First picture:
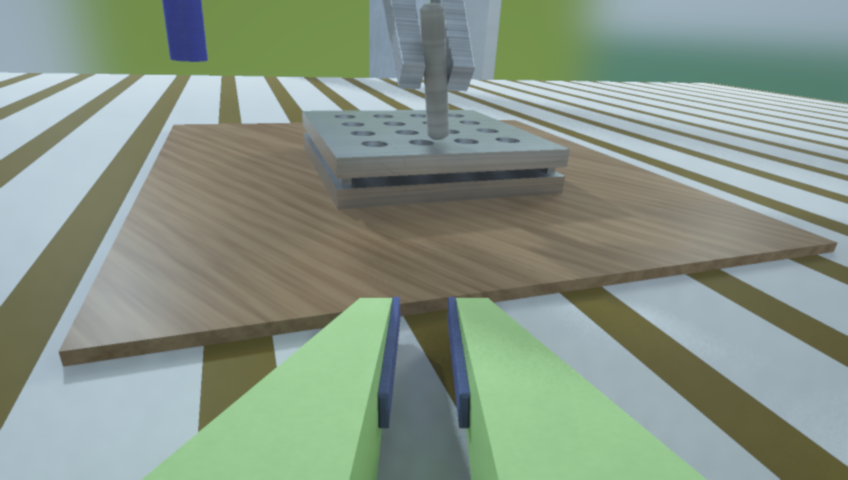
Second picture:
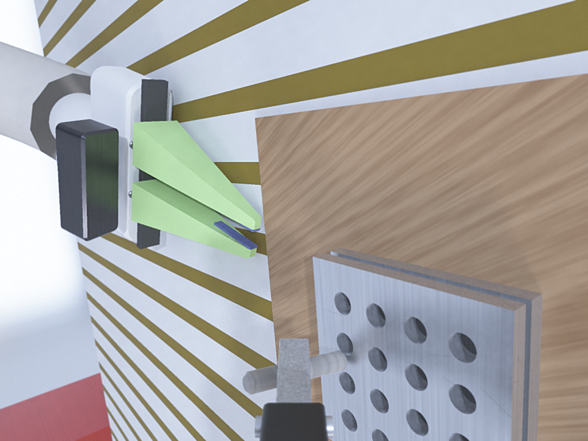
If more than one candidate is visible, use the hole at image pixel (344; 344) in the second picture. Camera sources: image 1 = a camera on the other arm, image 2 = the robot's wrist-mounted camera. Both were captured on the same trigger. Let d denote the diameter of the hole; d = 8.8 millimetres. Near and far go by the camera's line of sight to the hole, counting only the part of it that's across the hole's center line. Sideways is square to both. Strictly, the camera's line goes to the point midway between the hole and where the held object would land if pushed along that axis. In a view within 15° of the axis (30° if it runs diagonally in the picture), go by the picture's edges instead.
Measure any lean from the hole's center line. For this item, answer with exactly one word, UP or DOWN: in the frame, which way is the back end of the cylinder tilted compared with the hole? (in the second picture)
UP
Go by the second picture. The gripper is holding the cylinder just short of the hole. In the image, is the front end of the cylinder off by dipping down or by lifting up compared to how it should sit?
down
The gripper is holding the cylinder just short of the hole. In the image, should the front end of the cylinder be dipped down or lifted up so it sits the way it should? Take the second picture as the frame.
up
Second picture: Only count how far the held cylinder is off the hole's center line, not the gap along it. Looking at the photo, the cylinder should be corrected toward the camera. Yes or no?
Yes
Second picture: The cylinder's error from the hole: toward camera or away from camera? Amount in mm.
Away from camera, 3.4 mm.
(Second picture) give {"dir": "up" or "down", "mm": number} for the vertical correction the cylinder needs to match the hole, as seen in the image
{"dir": "up", "mm": 4.8}
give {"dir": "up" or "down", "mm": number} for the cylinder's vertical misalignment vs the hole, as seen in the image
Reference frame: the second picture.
{"dir": "down", "mm": 4.8}
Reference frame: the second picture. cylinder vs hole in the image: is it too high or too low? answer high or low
low
